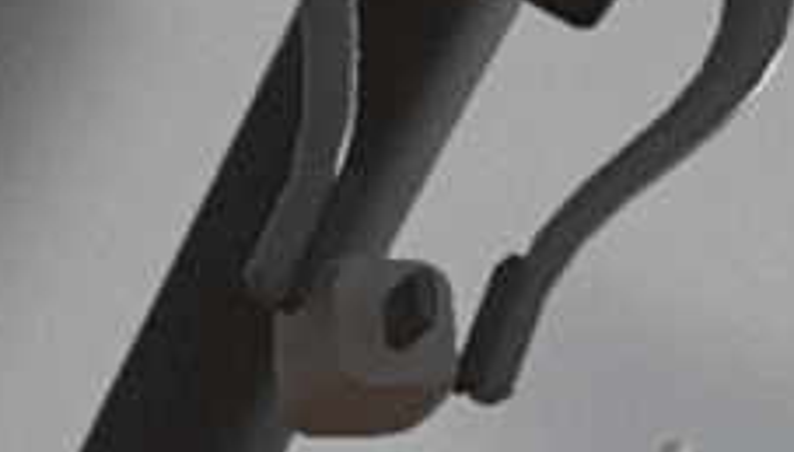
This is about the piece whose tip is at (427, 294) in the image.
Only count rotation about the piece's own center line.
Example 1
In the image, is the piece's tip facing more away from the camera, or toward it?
Toward
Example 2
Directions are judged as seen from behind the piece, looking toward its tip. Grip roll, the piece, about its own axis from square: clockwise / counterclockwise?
Clockwise
